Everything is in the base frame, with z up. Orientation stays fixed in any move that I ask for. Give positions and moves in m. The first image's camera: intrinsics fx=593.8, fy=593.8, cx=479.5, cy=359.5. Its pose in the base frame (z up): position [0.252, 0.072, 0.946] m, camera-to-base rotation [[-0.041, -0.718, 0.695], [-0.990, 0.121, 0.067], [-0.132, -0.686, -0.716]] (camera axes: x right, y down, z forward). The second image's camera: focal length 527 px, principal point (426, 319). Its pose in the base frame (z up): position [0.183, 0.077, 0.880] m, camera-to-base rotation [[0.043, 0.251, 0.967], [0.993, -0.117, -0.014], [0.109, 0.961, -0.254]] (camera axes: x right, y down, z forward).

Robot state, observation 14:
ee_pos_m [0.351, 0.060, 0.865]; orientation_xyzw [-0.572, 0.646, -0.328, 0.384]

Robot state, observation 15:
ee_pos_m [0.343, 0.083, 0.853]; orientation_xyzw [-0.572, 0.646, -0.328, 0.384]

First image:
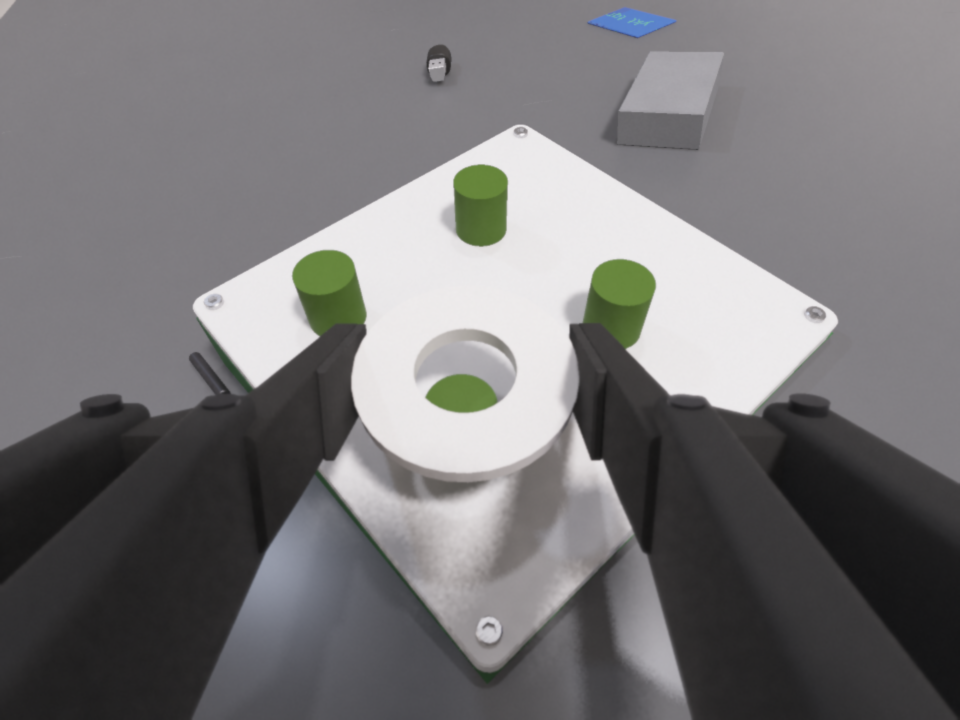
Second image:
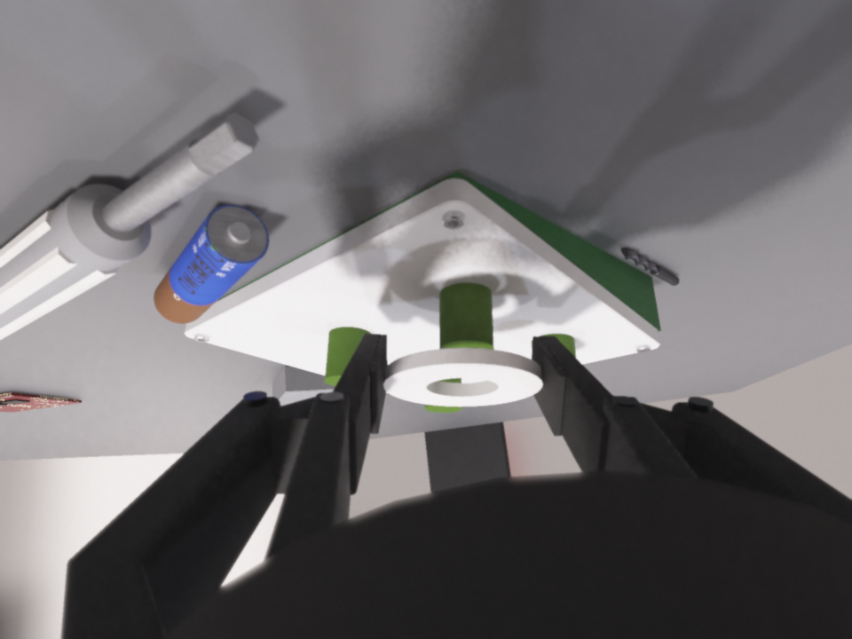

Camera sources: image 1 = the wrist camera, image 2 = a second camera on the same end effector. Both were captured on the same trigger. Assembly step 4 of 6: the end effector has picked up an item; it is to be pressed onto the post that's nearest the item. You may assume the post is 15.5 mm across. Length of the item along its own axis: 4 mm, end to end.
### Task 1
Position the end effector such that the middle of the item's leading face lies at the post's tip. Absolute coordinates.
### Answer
[0.342, 0.085, 0.847]
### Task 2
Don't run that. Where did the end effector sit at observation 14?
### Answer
[0.351, 0.060, 0.865]
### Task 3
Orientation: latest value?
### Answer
[-0.572, 0.646, -0.328, 0.384]
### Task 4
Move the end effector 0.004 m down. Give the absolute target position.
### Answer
[0.343, 0.083, 0.849]
